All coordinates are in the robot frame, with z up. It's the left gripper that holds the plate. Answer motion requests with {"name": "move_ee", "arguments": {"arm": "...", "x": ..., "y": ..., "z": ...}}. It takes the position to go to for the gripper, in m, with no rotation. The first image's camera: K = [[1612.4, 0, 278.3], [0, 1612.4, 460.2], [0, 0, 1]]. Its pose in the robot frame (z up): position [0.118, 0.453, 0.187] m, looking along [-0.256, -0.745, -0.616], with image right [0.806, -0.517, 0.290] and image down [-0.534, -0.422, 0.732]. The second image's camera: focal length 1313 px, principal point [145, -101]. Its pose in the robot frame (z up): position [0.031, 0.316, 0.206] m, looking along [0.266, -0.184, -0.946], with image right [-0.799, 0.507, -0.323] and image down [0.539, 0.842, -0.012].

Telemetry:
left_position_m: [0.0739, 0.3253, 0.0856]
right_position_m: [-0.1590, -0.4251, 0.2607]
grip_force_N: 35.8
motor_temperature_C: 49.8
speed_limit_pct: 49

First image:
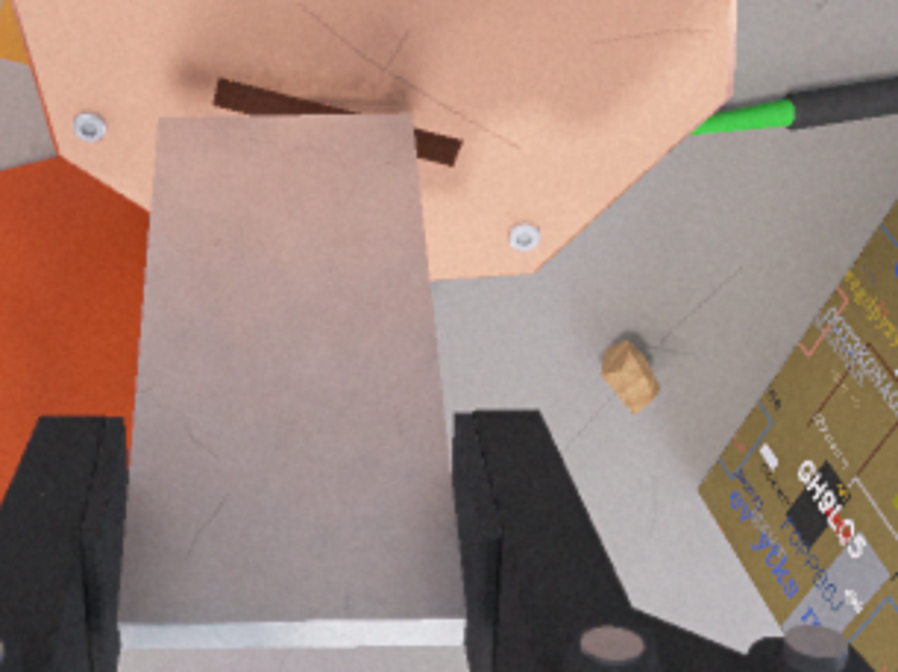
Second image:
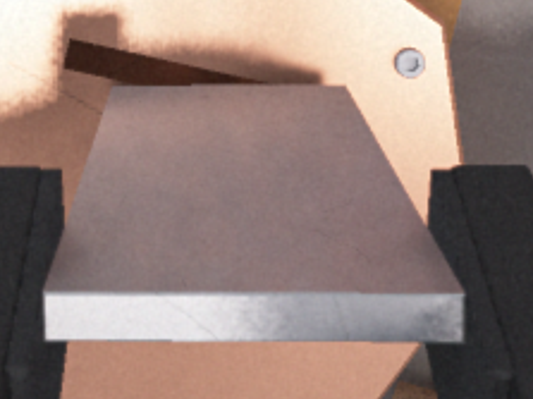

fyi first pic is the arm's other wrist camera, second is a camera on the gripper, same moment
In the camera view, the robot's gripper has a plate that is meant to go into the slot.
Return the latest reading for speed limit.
49%

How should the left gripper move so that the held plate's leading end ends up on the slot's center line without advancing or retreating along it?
{"name": "move_ee", "arguments": {"arm": "left", "x": 0.0781, "y": 0.3204, "z": 0.0883}}
